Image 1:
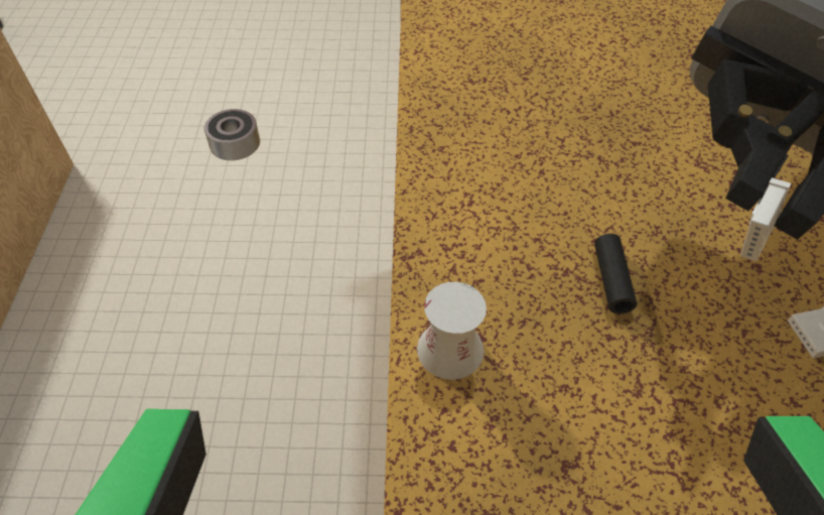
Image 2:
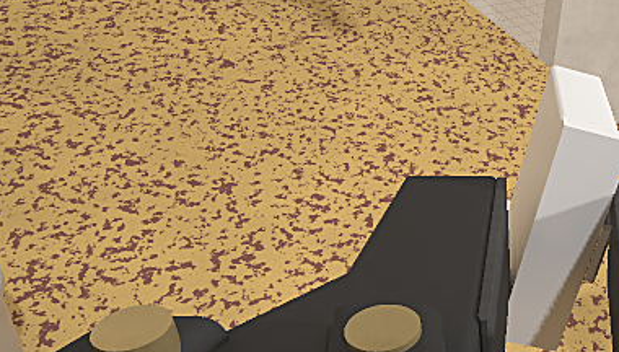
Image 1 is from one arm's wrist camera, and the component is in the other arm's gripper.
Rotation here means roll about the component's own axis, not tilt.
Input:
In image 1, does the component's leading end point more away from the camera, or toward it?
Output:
Toward

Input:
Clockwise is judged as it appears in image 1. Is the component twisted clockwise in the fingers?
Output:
No
